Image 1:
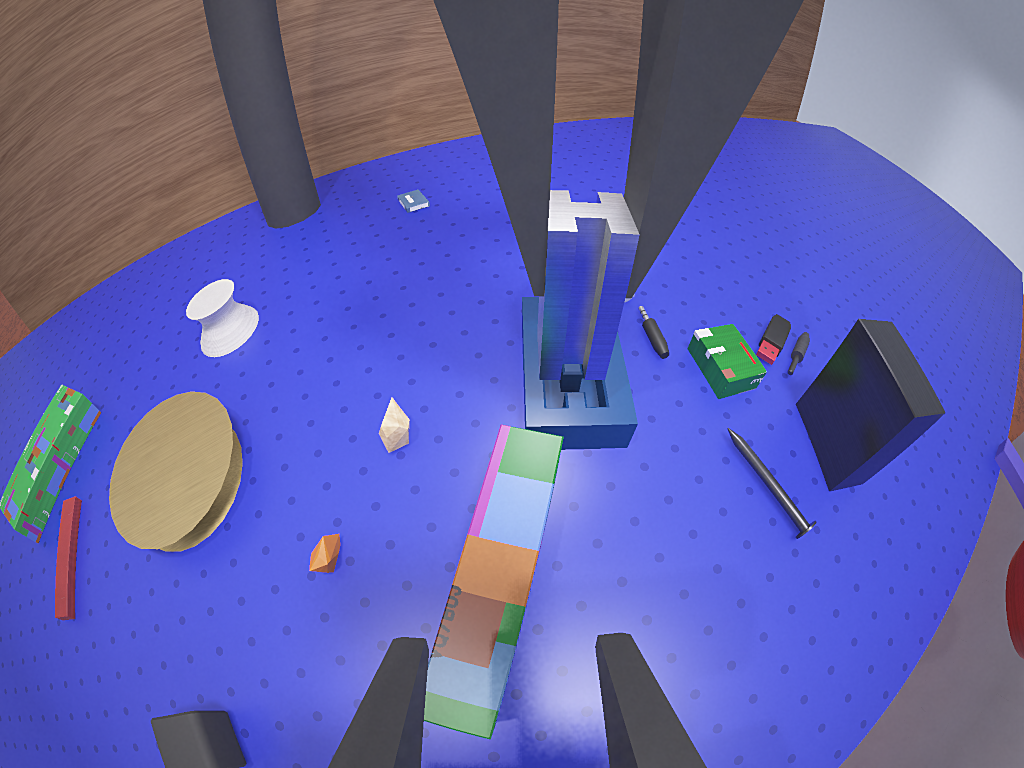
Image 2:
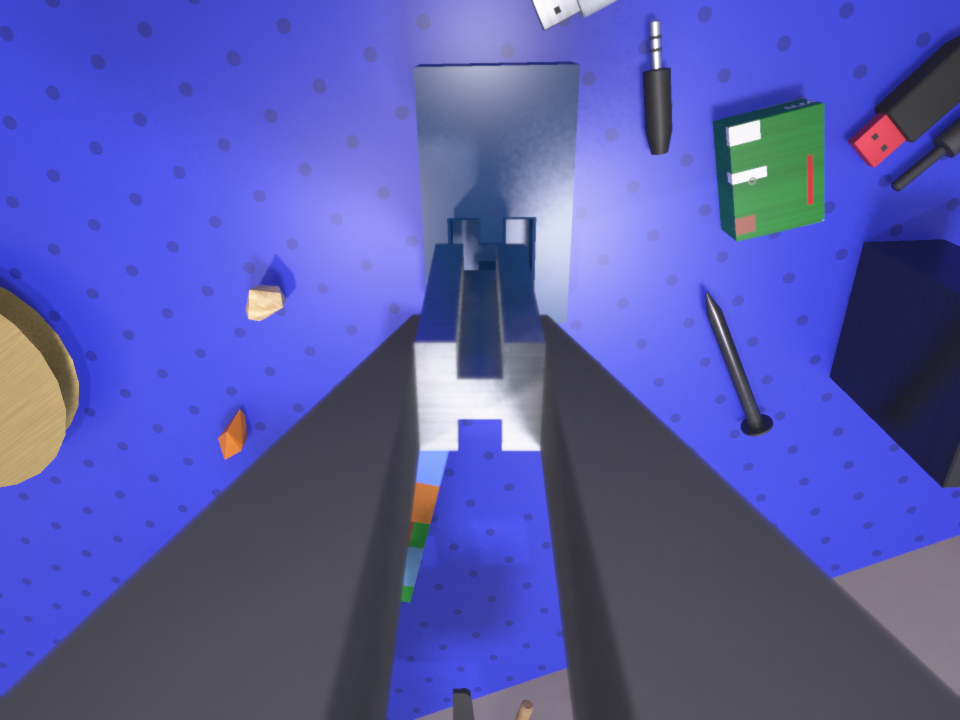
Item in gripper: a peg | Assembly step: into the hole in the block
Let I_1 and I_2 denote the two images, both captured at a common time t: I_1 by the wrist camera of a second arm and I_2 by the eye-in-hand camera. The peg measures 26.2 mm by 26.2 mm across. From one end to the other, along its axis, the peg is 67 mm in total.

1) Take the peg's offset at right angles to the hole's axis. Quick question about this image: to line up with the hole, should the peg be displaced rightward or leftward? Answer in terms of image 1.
It should be displaced rightward.
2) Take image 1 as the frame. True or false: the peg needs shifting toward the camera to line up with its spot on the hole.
False
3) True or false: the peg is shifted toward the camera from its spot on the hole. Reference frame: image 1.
True
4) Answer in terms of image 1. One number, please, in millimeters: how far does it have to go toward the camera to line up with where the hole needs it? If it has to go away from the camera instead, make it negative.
-2.1 mm
